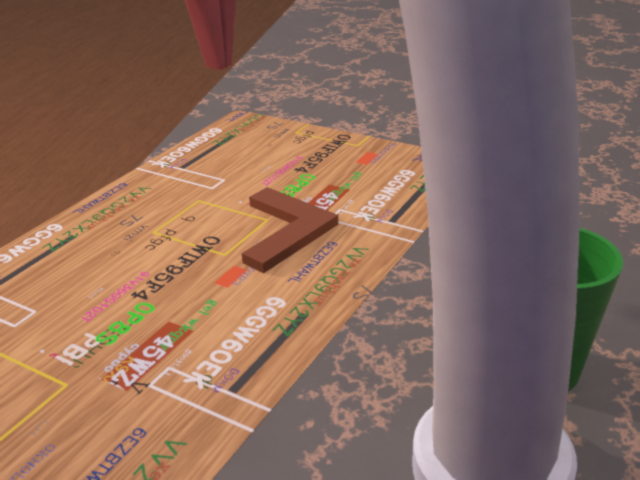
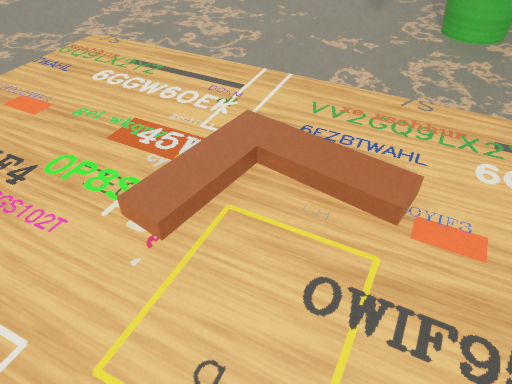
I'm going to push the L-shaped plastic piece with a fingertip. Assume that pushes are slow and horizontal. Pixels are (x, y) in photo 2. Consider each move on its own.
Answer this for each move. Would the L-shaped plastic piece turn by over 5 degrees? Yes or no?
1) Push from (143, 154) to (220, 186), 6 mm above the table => Yes
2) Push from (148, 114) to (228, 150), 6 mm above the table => No
